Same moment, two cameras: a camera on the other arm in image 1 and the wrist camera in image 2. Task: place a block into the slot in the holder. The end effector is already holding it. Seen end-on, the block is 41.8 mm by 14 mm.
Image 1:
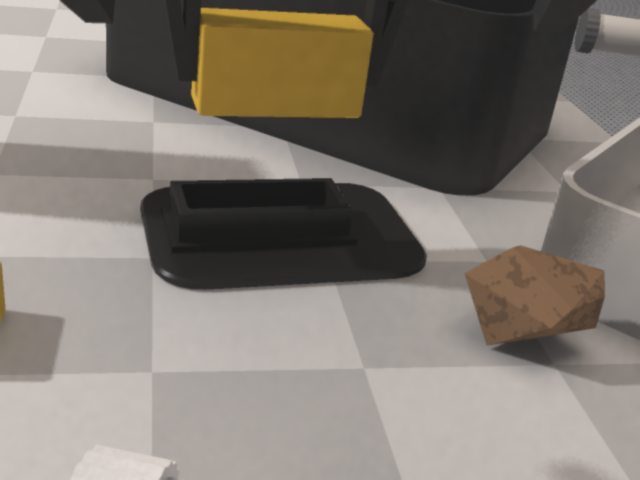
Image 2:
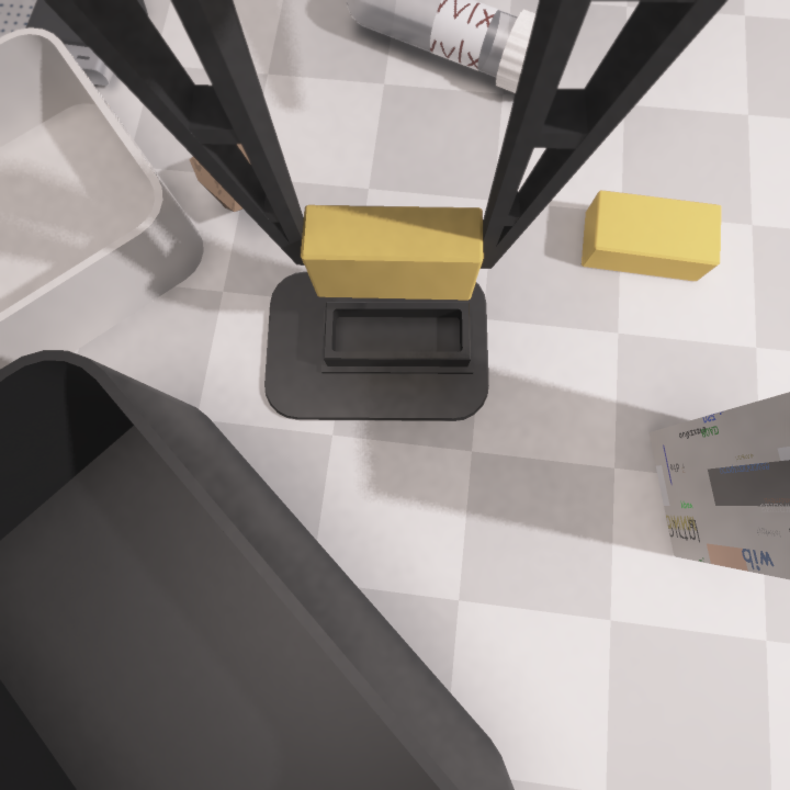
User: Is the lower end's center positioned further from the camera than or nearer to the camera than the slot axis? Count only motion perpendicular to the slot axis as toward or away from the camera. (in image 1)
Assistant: nearer

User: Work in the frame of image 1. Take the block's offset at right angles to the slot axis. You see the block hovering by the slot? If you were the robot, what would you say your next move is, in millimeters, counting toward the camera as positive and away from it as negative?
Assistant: -5.5 mm

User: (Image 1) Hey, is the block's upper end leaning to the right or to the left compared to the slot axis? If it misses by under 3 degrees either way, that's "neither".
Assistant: neither

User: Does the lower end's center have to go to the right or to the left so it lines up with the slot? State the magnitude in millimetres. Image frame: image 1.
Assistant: 1.9 mm left

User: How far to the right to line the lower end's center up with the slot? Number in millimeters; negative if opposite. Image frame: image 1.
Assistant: -1.9

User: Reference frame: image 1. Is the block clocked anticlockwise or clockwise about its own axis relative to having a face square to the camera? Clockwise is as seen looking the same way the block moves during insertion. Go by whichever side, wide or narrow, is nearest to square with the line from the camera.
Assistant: anticlockwise
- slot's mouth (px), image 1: (261, 194)
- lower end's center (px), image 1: (276, 107)
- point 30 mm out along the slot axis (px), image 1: (270, 91)
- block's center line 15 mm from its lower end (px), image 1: (281, 50)
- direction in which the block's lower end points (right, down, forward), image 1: [-0.12, 0.87, 0.49]
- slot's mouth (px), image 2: (397, 330)
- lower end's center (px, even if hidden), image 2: (394, 275)
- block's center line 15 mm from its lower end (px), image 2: (393, 248)
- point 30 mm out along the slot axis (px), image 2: (395, 292)
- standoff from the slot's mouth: 27.8 mm
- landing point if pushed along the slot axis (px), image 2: (396, 313)
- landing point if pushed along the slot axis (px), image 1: (267, 204)
